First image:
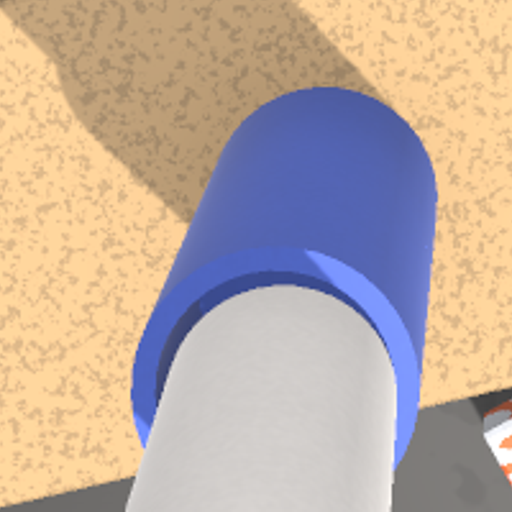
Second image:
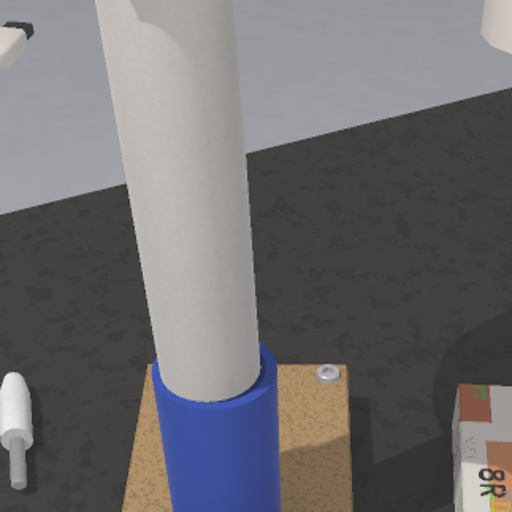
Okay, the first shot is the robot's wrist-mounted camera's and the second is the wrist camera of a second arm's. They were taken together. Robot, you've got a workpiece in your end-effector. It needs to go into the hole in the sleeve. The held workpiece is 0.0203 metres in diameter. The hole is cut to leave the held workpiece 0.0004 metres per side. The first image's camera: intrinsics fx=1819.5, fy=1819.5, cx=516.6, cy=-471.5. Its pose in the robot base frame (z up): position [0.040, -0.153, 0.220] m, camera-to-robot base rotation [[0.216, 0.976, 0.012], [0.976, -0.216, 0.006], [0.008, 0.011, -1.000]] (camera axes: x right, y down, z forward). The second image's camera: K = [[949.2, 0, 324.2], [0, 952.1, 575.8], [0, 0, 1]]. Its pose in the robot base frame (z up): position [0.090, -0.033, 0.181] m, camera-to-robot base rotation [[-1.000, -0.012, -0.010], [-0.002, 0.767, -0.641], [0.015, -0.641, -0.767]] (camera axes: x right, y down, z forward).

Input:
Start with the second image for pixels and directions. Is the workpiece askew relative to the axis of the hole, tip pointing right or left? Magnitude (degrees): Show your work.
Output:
Tip at [210, 368]
50 mm back along its center line: [180, 121]
If it were straight, that would be at [186, 118]
The difference has a component of 6.3 px left
At about 6.23 px/mm, that's 6.3 / 6.23 = 1.0 mm
Its rear end leans asin(1.0 / 50) = 1° that way, so its tip points right
Answer: right, 1°

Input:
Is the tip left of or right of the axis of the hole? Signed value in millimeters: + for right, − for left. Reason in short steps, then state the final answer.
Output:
Tip at [210, 368], hole at [214, 368]
Gap along the axis ≈ 0.5 mm
Pushed straight in, it lands at [210, 370]
Its miss has a component of 4.1 px left
Scale that way ≈ 4.95 px/mm
Offset = 4.1 / 4.95 = 0.8 mm
Answer: -0.8

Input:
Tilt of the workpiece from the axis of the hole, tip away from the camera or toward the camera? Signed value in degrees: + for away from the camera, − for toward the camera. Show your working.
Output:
Tip at [210, 368]
50 mm back along its center line: [180, 121]
If it were straight, that would be at [186, 118]
The difference has a component of 3.2 px toward the camera
At about 2.85 px/mm, that's 3.2 / 2.85 = 1.1 mm
Its rear end leans asin(1.1 / 50) = 1° that way, so its tip points away from the camera
Answer: 1
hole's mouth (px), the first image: [275, 389]
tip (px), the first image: [281, 399]
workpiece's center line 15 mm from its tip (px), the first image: [264, 494]
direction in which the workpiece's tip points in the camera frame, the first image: [-0.04, -0.02, 1.00]
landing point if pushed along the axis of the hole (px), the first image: [282, 397]
